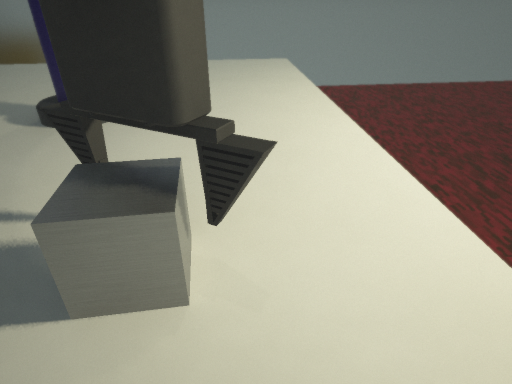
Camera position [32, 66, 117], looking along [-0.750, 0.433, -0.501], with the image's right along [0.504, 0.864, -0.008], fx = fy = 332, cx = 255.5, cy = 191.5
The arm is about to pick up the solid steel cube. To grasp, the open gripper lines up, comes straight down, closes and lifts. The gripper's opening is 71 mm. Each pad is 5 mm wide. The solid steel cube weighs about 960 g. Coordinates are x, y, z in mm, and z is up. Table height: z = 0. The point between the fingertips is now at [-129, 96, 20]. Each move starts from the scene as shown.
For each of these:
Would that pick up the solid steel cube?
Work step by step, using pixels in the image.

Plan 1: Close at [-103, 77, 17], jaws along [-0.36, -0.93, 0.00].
Open fingertips: [52, 254] and [209, 238]
Their height above the table: 17 mm
Way in: clear.
The fingers overlap it by 32 mm from their tips.
Width at the pads: 49 mm
Once gripped, the pads press on it head-on.
Weight: about 960 g
Center of mass: [130, 232], 1 mm horizontally from the middle of where it's gripped
The pads can hold that.
Answer: Yes

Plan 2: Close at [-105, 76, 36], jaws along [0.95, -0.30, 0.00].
Open fingertips: [130, 176] and [110, 266]
Their height above the table: 36 mm
Way in: clear.
The fingers overlap it by 14 mm from their tips.
Width at the pads: 49 mm
Once gripped, the pads press on it about 5° from head-on.
Weight: about 960 g
Center of mass: [130, 232], 2 mm horizontally from the middle of where it's gripped
The pads can hold that.
Answer: Yes

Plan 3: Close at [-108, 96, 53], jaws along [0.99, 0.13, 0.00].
Open fingertips: [131, 141] and [198, 195]
Their height above the table: 53 mm
Way in: clear.
Between the pads: nothing. They close 3 mm short of it.
Answer: No

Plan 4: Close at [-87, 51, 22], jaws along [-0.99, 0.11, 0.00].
Open fingertips: [75, 232] and [70, 359]
Their height above the table: 22 mm
Way in: a finger hits the solid steel cube at [64, 179].
Answer: No

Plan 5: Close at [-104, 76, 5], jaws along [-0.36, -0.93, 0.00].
Open fingertips: [59, 273] and [210, 256]
Their height above the table: 5 mm
Way in: clear.
The fingers overlap it by 44 mm from their tips.
Width at the pads: 49 mm
Once gripped, the pads press on it head-on.
Weight: about 960 g
Center of mass: [130, 232], 1 mm horizontally from the middle of where it's gripped
The pads can hold that.
Answer: Yes
